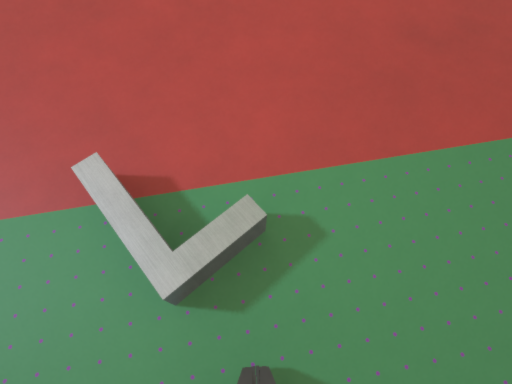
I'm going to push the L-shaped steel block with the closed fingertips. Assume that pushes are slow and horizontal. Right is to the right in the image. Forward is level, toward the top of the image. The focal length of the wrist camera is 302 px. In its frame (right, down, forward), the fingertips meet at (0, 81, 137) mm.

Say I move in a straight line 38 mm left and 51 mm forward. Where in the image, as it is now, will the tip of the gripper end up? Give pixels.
(183, 259)

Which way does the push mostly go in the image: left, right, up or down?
up

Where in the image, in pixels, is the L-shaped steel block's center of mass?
(164, 230)

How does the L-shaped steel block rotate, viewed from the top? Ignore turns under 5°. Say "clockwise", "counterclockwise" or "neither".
neither
